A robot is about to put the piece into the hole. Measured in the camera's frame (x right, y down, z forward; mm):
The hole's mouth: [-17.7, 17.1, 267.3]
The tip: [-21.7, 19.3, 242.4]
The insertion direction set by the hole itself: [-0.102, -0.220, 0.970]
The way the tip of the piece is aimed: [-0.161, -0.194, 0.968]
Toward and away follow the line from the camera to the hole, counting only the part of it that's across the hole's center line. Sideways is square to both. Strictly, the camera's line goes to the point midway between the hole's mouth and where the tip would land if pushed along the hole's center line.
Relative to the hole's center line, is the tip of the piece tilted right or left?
left

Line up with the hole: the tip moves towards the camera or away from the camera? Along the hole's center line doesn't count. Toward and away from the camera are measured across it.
away

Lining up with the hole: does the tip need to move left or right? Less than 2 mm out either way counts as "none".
right

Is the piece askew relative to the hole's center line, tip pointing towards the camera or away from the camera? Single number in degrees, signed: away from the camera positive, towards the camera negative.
1
